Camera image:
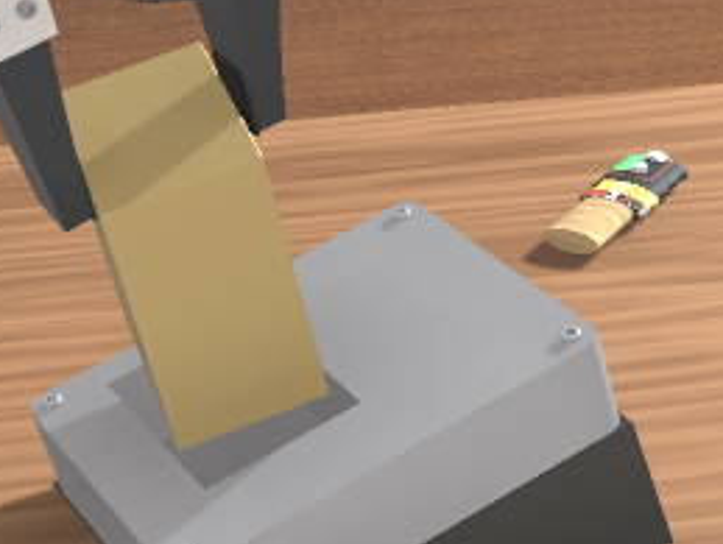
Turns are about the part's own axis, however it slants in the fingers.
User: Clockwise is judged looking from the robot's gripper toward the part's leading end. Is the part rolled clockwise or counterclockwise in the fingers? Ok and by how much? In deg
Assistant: 13° clockwise
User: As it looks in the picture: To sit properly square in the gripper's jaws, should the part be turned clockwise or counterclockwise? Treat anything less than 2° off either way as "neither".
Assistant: counterclockwise
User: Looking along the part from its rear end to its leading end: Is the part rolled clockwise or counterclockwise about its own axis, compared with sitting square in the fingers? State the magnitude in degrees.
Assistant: 13° clockwise
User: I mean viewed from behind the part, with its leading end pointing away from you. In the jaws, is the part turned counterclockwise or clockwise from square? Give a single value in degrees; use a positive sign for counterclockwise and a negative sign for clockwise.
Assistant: -13
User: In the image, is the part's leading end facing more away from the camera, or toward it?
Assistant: away
